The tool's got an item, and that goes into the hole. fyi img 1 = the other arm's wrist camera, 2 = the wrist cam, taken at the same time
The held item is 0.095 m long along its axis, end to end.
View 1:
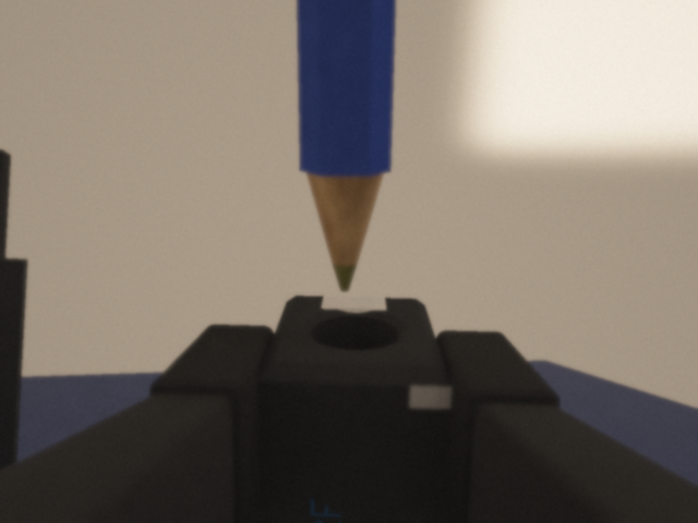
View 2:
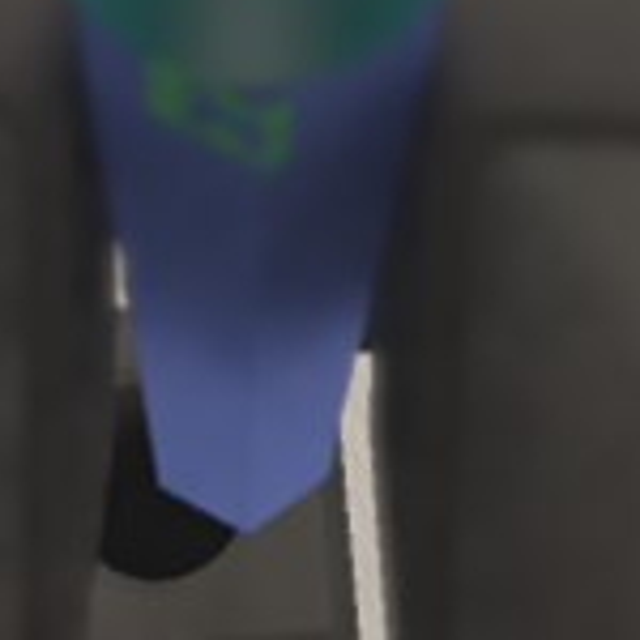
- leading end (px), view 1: (344, 290)
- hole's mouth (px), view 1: (355, 327)
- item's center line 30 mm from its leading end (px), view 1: (346, 20)
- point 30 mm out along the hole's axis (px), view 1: (360, 91)
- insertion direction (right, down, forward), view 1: [-0.02, 0.96, 0.27]
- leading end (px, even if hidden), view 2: (240, 473)
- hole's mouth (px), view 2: (155, 475)
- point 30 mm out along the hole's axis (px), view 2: (137, 370)
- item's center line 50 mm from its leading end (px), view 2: (245, 260)
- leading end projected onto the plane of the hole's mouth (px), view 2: (239, 493)
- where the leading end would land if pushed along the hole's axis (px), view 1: (343, 343)
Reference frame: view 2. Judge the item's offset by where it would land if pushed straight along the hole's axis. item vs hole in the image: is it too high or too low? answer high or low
low
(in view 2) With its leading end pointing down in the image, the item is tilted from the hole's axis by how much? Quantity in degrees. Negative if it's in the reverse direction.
-1
